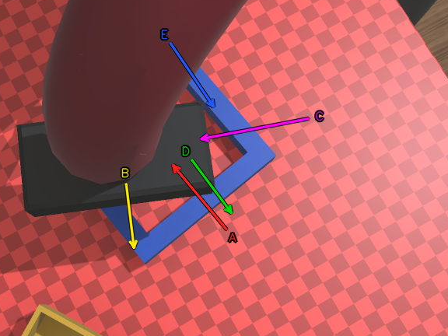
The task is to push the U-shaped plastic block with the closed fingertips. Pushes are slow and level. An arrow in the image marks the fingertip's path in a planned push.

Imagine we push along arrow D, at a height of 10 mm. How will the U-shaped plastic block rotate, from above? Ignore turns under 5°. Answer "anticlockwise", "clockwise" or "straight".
clockwise
